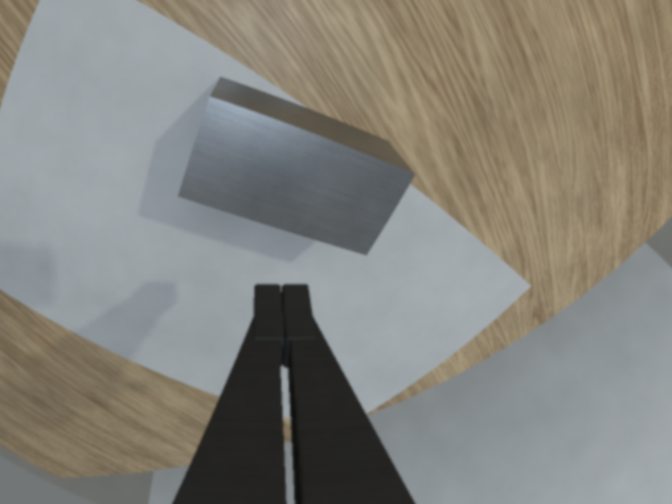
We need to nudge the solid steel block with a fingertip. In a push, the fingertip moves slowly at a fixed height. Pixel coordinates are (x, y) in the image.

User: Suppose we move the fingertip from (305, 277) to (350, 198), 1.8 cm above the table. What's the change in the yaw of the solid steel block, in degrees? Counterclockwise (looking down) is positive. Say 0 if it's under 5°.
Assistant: 21
